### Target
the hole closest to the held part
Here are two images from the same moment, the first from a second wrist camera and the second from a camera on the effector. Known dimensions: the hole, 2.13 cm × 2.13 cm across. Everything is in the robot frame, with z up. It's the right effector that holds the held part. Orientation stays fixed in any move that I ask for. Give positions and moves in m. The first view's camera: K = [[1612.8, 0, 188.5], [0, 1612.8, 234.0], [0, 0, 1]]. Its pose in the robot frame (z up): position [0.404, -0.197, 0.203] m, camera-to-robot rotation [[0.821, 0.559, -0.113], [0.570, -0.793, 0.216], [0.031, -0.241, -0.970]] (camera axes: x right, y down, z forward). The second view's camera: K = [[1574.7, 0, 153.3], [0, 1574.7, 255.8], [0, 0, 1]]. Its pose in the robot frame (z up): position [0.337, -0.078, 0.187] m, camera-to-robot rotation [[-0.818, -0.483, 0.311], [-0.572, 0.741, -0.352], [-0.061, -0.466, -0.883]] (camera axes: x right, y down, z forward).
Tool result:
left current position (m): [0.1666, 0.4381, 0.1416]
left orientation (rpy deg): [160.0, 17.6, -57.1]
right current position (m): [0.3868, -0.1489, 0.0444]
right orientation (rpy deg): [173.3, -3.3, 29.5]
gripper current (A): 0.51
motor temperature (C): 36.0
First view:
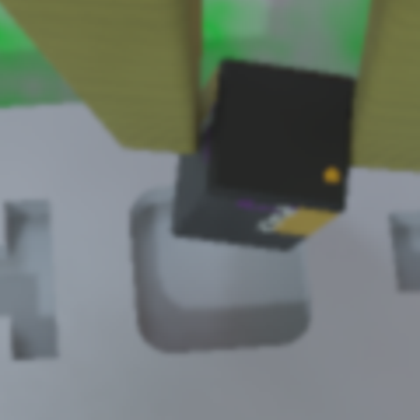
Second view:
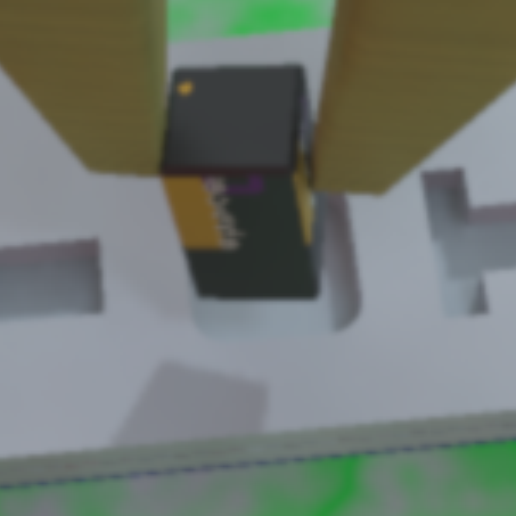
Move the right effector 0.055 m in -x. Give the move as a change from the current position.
[-0.0550, 0.0000, 0.0000]
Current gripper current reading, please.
0.51 A
